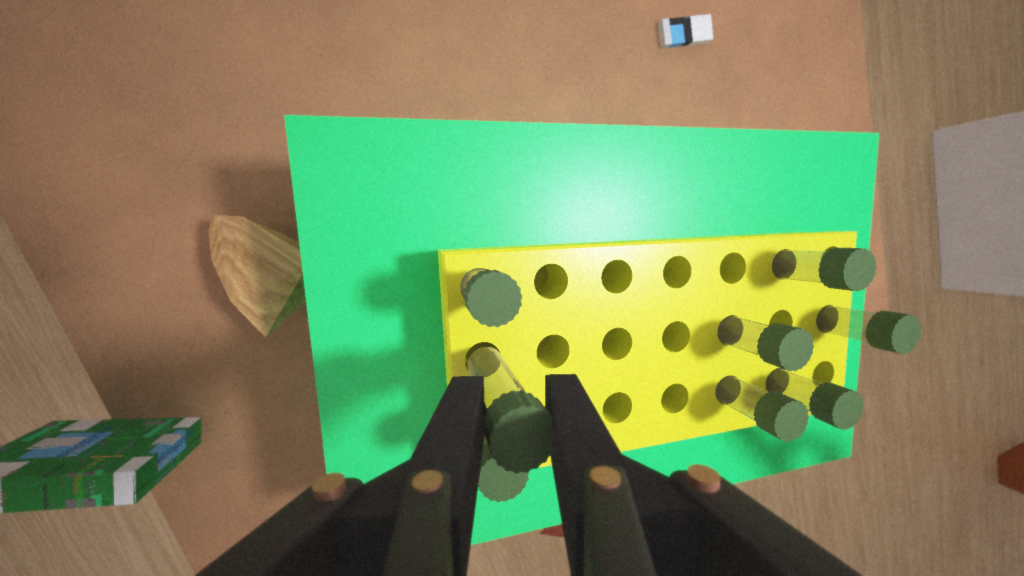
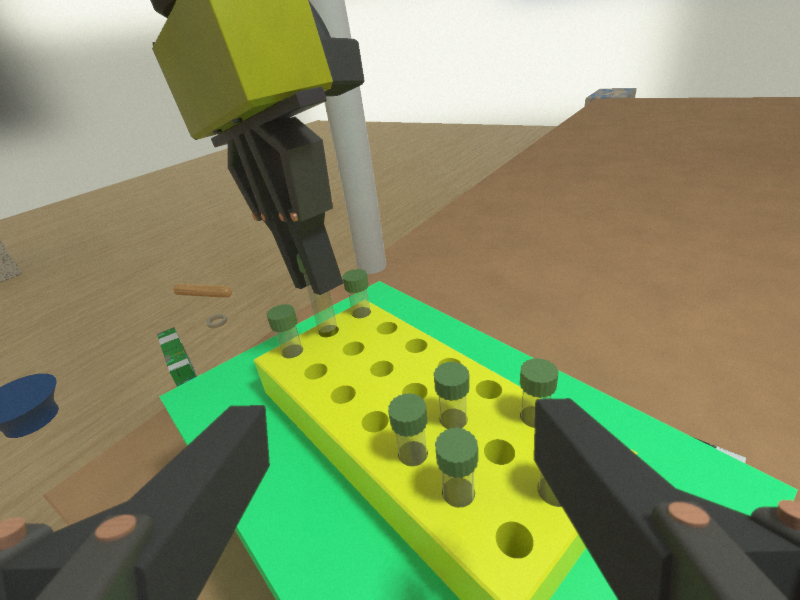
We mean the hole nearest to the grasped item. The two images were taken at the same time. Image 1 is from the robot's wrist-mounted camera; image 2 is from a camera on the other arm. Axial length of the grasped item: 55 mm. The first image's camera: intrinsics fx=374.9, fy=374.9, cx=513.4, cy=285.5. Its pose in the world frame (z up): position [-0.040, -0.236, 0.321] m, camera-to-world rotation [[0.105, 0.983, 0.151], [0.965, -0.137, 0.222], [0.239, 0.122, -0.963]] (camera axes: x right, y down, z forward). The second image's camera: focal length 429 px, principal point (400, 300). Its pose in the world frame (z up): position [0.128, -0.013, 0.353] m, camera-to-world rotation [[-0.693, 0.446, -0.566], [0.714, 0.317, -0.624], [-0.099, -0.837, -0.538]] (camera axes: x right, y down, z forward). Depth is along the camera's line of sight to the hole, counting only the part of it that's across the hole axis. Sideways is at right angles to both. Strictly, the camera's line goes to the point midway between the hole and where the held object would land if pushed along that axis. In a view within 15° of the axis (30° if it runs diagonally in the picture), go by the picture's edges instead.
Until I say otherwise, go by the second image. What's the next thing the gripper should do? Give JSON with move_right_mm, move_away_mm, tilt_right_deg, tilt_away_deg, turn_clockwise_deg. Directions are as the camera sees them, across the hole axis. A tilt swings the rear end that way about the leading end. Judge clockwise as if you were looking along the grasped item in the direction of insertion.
{"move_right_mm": 0.2, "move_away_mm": 0.3, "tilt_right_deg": 0, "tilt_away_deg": 0, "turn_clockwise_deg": 0}
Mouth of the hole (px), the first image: (483, 359)
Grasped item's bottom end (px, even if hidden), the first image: (485, 363)
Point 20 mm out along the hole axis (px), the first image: (493, 378)
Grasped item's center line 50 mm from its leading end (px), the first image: (519, 429)
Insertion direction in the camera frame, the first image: [-0.24, -0.12, 0.96]
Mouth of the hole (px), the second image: (328, 330)
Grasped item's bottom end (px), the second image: (327, 327)
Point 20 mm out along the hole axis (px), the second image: (322, 306)
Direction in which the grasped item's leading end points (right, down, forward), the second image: [0.10, 0.84, 0.54]
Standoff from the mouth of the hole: 3.2 mm
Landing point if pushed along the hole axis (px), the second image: (328, 331)
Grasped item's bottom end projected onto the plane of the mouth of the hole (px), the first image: (483, 360)
